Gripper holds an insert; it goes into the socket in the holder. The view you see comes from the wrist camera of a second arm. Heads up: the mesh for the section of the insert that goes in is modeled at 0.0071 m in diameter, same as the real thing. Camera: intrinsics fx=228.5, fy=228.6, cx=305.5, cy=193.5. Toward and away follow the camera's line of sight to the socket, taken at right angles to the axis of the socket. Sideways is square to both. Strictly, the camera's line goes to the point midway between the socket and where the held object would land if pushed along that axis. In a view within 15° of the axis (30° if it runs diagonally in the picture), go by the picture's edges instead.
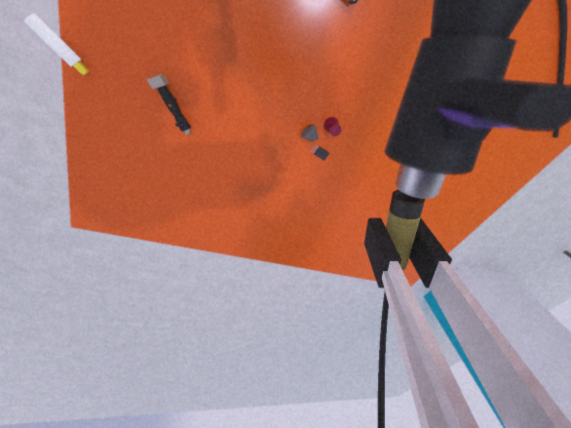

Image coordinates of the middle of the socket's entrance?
(408, 196)
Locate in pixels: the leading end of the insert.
(415, 188)
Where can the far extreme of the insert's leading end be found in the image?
(417, 181)
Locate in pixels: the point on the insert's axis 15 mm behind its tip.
(447, 95)
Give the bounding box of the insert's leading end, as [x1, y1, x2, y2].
[394, 179, 438, 199]
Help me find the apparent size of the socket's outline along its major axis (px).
23
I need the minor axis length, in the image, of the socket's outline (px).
9
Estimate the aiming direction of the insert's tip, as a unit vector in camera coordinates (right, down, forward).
[-0.06, 0.87, 0.50]
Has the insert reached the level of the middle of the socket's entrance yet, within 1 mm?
no
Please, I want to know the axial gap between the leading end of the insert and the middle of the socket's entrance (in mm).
23.8
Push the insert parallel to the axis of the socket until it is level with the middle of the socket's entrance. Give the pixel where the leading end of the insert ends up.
(391, 284)
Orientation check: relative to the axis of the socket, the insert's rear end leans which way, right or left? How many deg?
4 degrees right
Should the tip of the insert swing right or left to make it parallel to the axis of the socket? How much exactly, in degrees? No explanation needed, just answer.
4 degrees right
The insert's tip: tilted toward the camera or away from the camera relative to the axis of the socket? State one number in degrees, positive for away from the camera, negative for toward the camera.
0
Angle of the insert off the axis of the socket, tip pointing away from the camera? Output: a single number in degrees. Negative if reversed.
0
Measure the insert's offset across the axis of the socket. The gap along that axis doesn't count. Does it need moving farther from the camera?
Yes.
